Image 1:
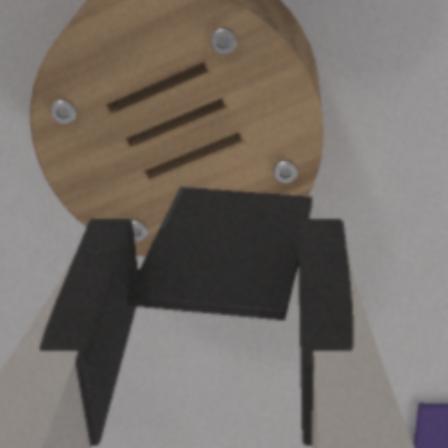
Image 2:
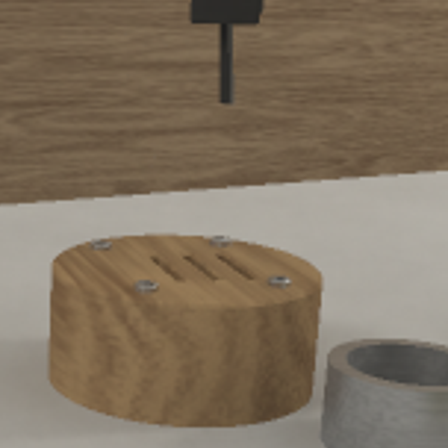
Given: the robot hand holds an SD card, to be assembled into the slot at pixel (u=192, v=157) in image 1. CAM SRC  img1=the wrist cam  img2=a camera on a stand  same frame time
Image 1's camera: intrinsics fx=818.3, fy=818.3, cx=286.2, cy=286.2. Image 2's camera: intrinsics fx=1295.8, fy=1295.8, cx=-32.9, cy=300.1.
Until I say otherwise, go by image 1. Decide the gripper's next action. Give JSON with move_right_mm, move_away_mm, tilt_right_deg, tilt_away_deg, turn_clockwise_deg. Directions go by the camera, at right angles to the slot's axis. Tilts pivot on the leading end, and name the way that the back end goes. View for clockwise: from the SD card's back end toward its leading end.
{"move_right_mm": -11.8, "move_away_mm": 14.7, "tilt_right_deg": 8, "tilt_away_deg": -6, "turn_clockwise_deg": -23}
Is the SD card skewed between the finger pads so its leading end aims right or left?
right
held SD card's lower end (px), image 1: (246, 195)
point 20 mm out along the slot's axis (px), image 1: (183, 197)
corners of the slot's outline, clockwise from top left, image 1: (143, 171), (238, 133), (242, 142), (148, 180)
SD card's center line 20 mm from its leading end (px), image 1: (222, 261)
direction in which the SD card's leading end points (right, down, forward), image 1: [0.15, -0.61, 0.78]
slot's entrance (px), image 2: (168, 267)
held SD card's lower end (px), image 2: (226, 103)
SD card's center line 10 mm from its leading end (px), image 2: (226, 59)
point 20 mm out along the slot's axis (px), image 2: (172, 188)
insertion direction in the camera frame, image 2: [-0.01, 0.96, 0.29]
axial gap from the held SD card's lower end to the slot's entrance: 43.2 mm
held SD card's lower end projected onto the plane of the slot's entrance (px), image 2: (214, 287)
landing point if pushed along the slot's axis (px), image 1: (254, 106)
